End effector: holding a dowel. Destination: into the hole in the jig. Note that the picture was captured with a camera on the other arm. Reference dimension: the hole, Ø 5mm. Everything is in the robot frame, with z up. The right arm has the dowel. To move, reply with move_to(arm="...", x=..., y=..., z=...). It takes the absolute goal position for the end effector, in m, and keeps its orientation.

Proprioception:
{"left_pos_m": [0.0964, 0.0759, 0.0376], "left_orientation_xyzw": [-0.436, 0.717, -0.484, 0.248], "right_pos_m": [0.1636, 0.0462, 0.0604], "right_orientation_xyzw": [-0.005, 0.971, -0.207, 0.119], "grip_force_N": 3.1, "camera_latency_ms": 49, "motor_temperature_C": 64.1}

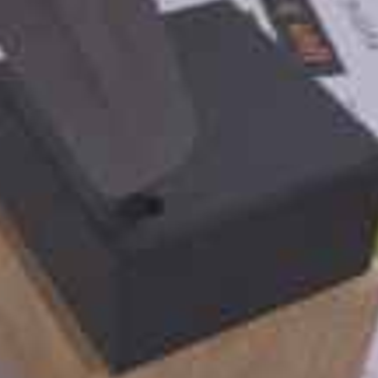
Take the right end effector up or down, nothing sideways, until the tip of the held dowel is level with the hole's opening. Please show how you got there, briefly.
Now at [0.1636, 0.0462, 0.0604]
Move by [0.0000, 0.0000, -0.0005]
x: 0.1636 + 0.0000 = 0.1636
y: 0.0462 + 0.0000 = 0.0462
z: 0.0604 - 0.0005 = 0.0599
Answer: move_to(arm="right", x=0.1636, y=0.0462, z=0.0599)
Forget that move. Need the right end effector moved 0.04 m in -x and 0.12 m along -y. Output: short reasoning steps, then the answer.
Now at [0.1636, 0.0462, 0.0604]
Move by [-0.0400, -0.1200, 0.0000]
x: 0.1636 - 0.0400 = 0.1236
y: 0.0462 - 0.1200 = -0.0738
z: 0.0604 + 0.0000 = 0.0604
Answer: move_to(arm="right", x=0.1236, y=-0.0738, z=0.0604)
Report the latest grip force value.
3.1 N
